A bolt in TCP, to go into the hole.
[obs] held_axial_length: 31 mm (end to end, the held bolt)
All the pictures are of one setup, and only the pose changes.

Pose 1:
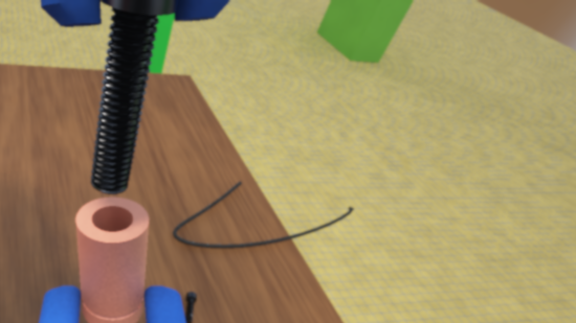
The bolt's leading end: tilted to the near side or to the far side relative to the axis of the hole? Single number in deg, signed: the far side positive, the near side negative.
-2
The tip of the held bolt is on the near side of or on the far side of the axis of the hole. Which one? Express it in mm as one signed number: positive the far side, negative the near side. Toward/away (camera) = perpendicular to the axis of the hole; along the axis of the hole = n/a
-1

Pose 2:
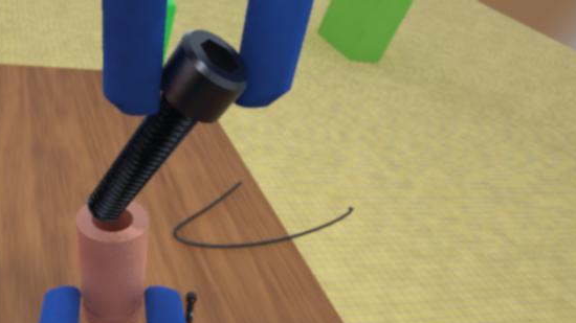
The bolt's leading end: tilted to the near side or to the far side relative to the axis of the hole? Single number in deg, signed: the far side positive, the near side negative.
15
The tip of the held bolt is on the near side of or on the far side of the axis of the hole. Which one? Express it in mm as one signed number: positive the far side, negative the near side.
0

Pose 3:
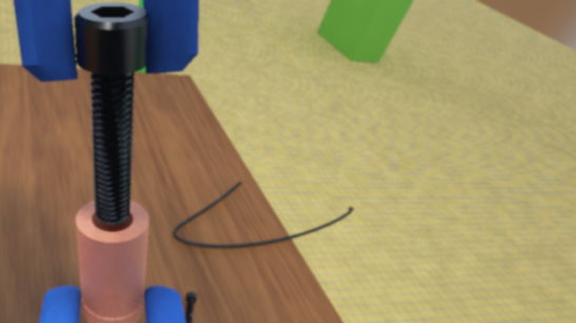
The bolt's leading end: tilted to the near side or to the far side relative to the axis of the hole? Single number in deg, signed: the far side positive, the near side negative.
0
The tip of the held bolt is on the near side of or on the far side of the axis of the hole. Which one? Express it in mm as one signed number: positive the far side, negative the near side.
0

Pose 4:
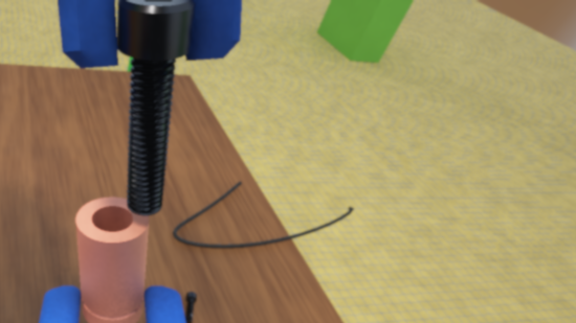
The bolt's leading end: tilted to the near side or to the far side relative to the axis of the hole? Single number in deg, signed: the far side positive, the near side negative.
0
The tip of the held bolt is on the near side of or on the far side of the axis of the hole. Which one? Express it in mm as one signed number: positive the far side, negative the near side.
1

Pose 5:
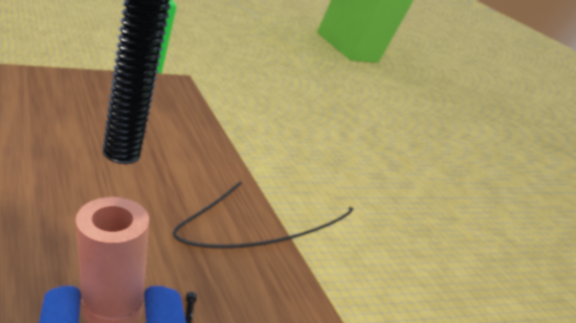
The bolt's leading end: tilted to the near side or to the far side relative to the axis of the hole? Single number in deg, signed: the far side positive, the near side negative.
-2
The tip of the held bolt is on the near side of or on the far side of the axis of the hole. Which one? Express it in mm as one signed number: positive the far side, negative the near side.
0

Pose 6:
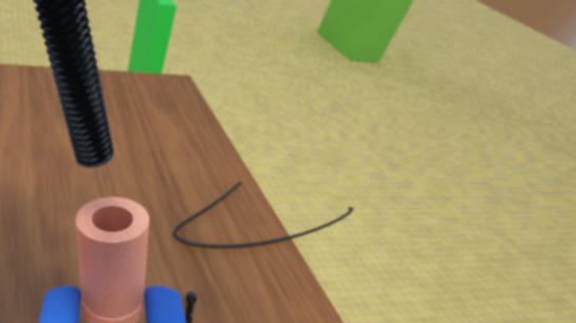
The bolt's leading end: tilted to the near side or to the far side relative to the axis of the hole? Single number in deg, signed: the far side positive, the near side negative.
5
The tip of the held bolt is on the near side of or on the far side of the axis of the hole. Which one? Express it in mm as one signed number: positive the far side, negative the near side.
-1

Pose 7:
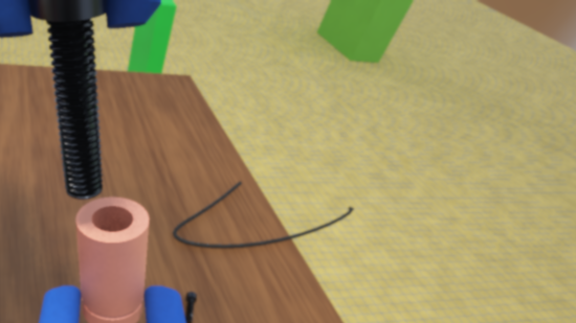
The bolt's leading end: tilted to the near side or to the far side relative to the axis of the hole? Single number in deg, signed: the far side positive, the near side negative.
-4
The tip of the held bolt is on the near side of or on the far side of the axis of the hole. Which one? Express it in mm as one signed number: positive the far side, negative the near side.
-1

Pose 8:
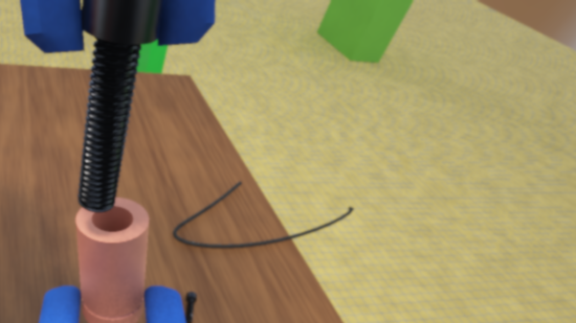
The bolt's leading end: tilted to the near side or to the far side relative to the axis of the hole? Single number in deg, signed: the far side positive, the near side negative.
-1
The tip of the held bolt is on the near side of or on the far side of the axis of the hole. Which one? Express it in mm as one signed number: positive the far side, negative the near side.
-3
